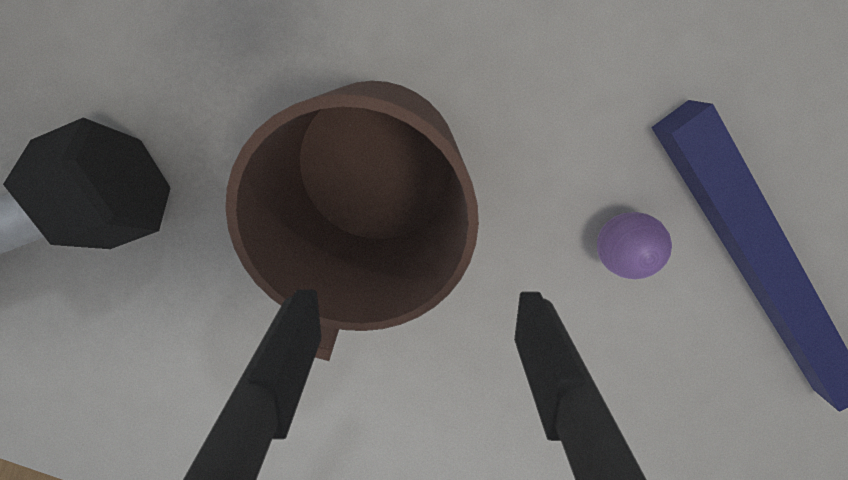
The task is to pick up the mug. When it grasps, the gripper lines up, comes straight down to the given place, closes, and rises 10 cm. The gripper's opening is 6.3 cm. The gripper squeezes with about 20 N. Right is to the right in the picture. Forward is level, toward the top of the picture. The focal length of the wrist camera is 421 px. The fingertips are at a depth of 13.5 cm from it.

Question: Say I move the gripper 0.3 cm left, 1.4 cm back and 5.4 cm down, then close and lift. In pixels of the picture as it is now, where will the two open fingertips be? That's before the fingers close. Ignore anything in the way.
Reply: (342, 273) and (482, 275)

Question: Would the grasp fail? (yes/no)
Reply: yes

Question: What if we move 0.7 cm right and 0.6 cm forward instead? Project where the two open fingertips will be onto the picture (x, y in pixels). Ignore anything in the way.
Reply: (339, 297) and (539, 299)

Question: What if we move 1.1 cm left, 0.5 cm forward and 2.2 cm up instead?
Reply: (259, 345) and (494, 347)

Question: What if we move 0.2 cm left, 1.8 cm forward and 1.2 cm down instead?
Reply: (315, 247) and (507, 249)

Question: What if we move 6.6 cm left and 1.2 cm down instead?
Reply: (136, 295) and (319, 297)
